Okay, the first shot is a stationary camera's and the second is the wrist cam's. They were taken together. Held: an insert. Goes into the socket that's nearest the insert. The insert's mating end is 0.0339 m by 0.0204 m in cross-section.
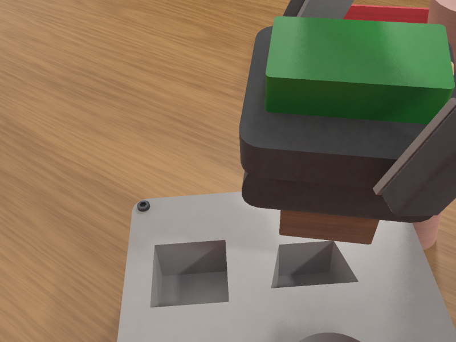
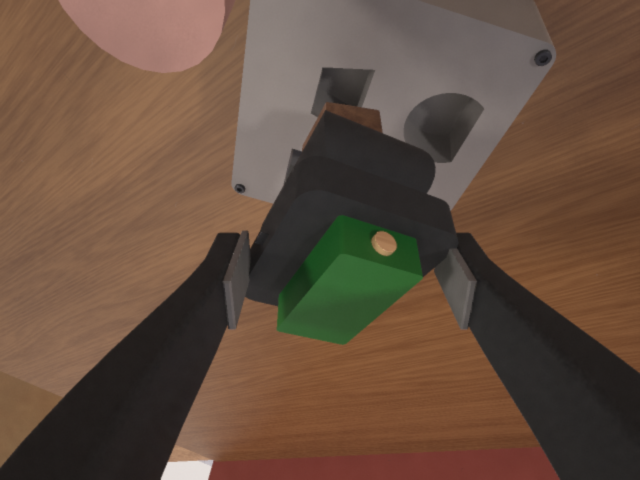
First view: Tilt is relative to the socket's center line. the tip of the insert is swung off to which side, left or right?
left
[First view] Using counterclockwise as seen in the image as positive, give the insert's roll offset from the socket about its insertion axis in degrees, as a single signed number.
-12
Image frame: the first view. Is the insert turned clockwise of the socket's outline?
Yes.
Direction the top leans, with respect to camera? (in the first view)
Toward the camera.
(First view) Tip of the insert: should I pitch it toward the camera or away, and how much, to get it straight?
Toward, 9°
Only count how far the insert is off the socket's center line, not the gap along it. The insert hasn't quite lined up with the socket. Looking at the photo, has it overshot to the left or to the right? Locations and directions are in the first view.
It has overshot to the right.
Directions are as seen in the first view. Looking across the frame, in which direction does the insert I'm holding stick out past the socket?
To the right.
